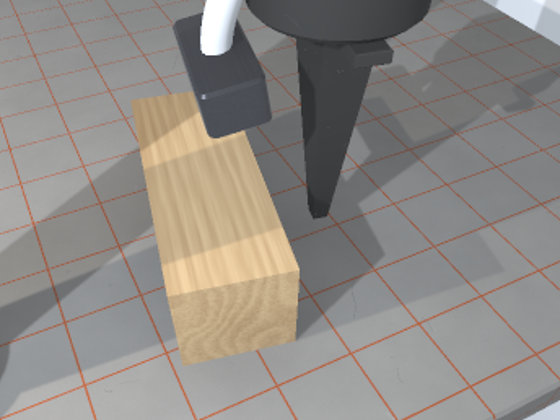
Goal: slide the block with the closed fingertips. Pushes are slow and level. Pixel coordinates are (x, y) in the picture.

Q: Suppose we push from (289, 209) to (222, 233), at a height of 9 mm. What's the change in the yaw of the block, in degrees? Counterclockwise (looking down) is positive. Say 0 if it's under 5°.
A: 0
